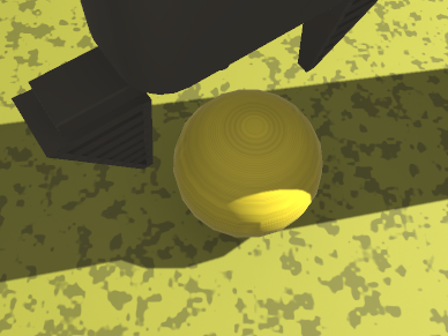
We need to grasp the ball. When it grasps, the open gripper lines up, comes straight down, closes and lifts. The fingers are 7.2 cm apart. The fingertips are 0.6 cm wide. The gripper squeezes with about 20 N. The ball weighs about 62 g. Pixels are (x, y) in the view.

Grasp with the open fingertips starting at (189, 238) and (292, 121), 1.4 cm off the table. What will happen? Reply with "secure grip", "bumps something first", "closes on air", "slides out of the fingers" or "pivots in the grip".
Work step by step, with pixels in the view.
Way in: clear.
The fingers overlap it by 4.4 cm from their tips.
Width at the pads: 5.7 cm
Once gripped, the pads press on it head-on.
Weight: about 62 g
Center of mass: (246, 163), 0.1 cm horizontally from the middle of where it's gripped
The pads can hold that.
Answer: secure grip
